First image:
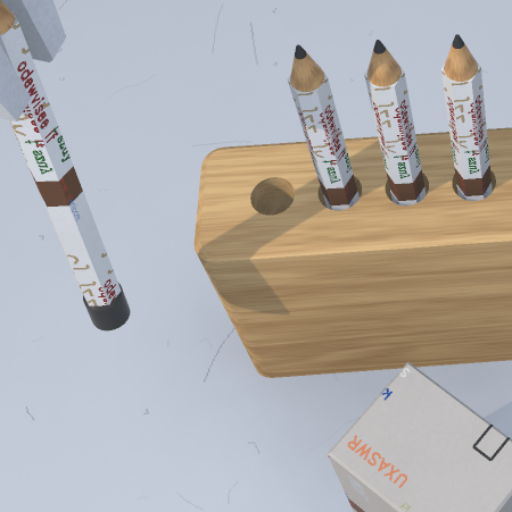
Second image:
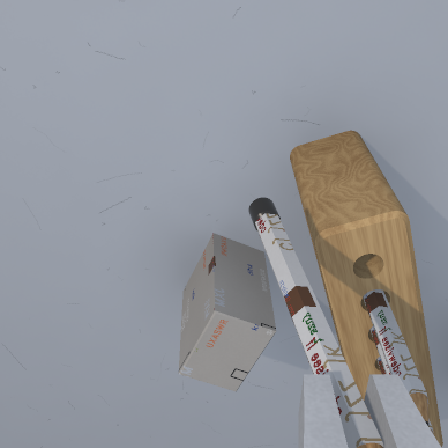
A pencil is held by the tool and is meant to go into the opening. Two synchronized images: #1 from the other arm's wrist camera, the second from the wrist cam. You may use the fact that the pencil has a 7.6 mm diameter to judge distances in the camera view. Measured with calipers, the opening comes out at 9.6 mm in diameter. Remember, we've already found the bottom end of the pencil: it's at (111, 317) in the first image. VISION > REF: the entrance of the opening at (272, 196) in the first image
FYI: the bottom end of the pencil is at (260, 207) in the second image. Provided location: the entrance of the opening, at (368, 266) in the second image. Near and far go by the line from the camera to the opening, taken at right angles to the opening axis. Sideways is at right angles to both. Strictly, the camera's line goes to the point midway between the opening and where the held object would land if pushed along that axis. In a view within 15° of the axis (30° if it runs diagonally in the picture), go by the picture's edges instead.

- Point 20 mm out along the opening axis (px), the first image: (254, 146)
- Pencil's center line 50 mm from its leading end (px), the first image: (50, 164)
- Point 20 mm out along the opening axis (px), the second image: (385, 306)
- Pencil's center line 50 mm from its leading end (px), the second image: (308, 320)
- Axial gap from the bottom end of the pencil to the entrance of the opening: 1 mm
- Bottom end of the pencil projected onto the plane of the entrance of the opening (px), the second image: (260, 206)
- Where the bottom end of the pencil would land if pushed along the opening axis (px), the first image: (112, 318)
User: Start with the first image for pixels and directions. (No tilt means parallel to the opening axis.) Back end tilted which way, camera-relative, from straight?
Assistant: Away from the camera.
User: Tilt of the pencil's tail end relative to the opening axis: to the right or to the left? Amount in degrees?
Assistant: Right, 6°
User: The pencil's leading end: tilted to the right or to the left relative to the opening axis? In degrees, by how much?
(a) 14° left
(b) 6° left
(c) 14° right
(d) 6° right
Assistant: b
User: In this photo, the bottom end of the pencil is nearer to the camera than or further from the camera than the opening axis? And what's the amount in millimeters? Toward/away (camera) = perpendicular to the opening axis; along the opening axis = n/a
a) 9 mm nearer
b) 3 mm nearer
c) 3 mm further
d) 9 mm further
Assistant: a
